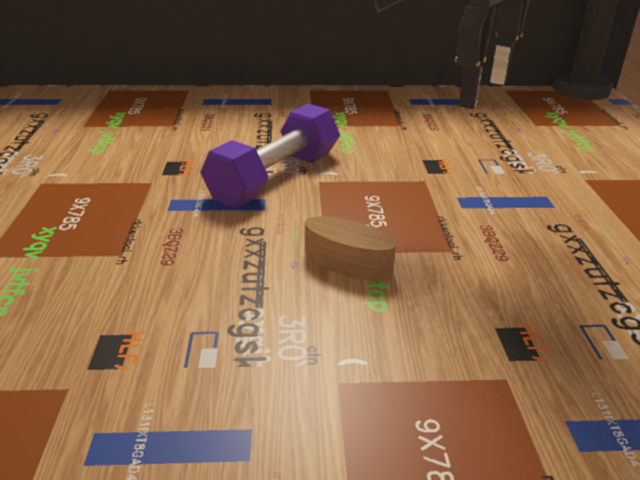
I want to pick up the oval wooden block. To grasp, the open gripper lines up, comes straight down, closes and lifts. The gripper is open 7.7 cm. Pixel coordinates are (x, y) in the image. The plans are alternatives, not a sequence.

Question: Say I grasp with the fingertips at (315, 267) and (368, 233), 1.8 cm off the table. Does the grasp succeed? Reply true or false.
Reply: true

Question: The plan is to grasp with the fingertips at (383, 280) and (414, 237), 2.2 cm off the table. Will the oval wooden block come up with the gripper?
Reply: No.

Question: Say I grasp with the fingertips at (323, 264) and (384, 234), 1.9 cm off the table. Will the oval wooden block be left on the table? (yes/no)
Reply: no

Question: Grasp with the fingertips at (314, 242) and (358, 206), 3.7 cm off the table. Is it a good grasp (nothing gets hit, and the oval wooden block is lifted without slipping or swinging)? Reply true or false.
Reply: false

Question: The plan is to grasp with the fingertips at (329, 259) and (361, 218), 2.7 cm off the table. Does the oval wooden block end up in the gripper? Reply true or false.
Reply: true

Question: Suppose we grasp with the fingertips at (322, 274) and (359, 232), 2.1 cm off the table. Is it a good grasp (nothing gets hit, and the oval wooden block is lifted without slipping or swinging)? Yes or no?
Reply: Yes

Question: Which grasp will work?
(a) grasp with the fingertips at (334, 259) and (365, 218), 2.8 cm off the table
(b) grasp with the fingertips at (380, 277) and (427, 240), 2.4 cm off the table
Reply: (a)

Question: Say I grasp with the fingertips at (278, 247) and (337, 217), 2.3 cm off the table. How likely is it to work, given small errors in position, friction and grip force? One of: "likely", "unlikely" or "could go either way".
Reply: could go either way

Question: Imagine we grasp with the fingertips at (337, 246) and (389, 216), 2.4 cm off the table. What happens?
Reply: A finger hits the oval wooden block on the way in.

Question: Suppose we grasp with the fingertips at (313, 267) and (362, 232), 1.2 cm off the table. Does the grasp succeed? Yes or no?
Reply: Yes
